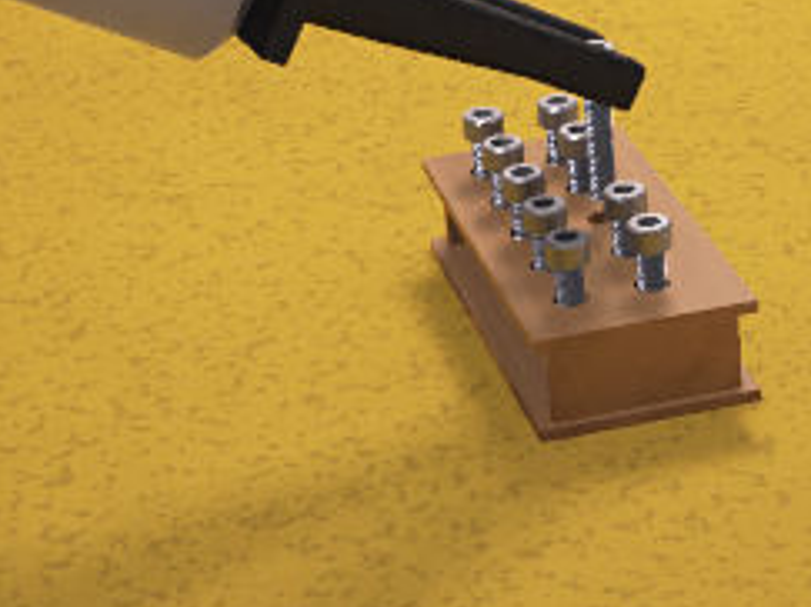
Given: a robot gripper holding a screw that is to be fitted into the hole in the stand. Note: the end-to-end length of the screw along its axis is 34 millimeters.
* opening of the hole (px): (604, 218)
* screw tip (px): (603, 196)
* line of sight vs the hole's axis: 65 deg
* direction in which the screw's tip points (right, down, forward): [0.06, 0.88, 0.47]
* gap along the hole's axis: 5.0 mm
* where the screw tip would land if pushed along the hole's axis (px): (604, 218)
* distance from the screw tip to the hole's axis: 0.1 mm
